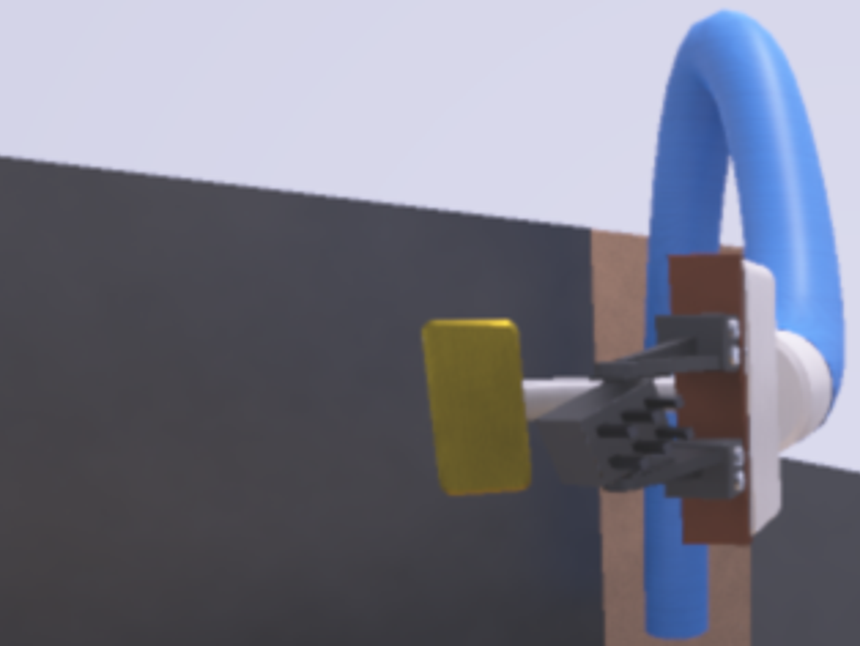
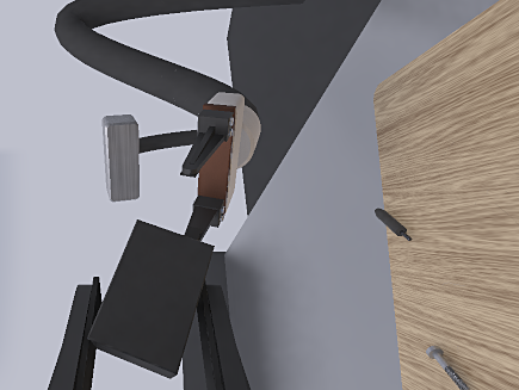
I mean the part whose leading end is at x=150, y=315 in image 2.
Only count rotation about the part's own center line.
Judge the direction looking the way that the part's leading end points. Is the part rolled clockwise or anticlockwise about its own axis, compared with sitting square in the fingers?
clockwise
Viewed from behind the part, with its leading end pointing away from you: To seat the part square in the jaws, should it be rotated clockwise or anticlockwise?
anticlockwise
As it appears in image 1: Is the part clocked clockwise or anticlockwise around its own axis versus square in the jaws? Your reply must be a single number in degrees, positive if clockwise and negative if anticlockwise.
-20.1
